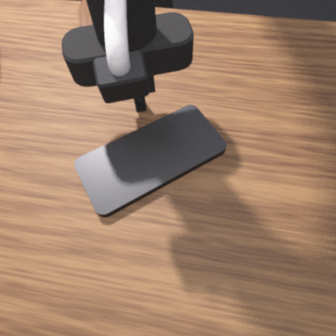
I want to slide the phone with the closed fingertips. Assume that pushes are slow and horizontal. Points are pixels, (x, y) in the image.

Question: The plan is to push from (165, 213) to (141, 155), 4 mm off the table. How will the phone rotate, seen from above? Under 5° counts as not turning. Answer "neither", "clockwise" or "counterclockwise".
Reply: clockwise
